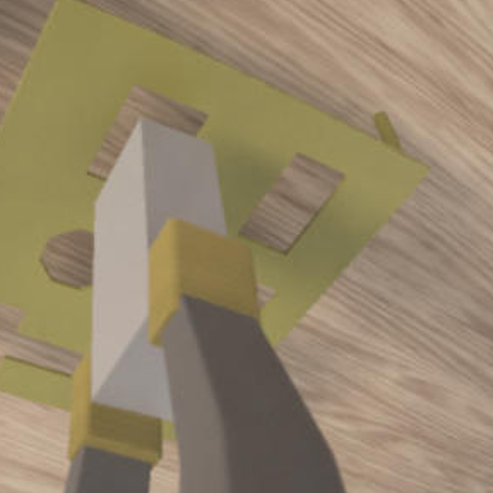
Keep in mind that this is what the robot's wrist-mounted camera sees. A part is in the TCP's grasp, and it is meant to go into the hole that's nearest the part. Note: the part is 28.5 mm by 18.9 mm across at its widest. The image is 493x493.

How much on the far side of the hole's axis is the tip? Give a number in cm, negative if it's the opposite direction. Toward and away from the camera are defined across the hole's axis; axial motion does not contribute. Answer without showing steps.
-0.1

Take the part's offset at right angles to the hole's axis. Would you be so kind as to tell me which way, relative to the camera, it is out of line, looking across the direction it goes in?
Toward the camera

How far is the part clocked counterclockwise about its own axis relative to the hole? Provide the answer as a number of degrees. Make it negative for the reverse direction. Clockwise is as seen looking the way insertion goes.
+1

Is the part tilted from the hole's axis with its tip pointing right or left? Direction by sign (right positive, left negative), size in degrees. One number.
-2

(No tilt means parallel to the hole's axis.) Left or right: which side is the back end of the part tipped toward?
Right

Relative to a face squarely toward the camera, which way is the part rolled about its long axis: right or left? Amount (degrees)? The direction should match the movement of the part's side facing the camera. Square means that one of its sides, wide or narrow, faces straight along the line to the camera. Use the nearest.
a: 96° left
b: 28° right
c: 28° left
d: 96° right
b

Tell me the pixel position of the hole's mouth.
[146, 145]

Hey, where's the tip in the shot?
[151, 173]

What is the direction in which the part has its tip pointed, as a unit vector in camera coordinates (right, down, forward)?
[-0.04, -0.75, 0.65]

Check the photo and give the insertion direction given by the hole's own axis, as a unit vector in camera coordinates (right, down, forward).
[-0.01, -0.74, 0.67]

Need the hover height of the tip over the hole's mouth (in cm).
1.5 cm

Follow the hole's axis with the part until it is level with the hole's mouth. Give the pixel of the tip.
[151, 141]
